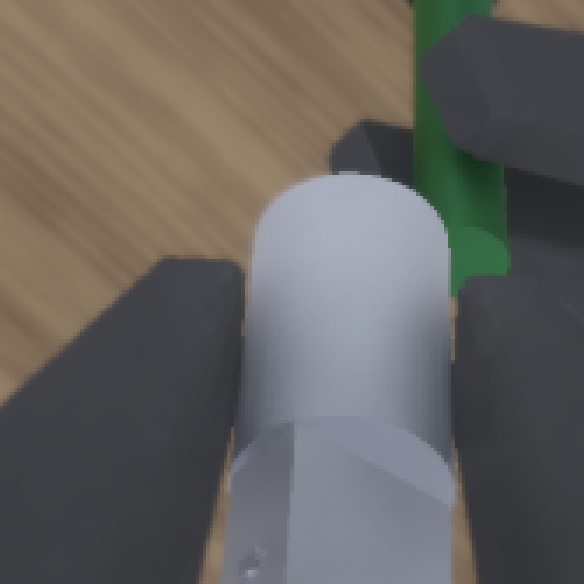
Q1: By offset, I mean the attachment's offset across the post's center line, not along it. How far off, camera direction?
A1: 2 mm too close to the camera.
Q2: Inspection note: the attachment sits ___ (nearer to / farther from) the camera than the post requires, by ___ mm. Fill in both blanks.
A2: Nearer to, 2 mm
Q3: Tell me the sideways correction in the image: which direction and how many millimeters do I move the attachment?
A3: Right, 9 mm
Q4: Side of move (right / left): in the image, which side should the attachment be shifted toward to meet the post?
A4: Right
